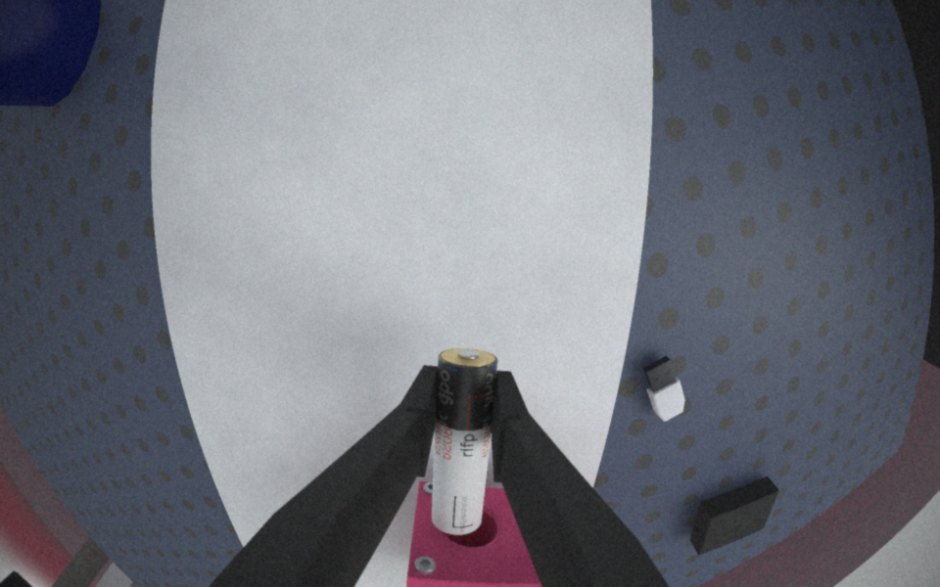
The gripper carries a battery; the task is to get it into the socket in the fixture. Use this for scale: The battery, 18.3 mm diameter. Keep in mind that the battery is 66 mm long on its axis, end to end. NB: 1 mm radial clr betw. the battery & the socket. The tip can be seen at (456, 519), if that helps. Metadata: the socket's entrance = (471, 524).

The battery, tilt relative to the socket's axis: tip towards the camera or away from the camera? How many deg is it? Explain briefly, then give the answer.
Tip at (456, 519)
50 mm back along its center line: (465, 401)
If it were straight, that would be at (475, 411)
The difference has a component of 9.7 px away from the camera
At about 1.71 px/mm, that's 9.7 / 1.71 = 5.7 mm
Its rear end leans asin(5.7 / 50) = 7° that way, so its tip points towards the camera
Final answer: towards, 7 degrees

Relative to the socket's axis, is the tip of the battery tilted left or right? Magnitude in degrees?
right, 4 degrees

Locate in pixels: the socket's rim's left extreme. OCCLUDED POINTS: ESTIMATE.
(444, 519)

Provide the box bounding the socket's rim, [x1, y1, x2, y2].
[444, 505, 498, 545]

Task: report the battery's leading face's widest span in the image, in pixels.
49 px

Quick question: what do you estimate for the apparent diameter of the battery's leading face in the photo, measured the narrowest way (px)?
31 px

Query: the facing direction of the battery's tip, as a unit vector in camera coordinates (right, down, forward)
[-0.07, 0.98, 0.17]

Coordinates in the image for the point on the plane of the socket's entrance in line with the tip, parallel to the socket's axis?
(455, 522)

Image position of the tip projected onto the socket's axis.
(472, 521)
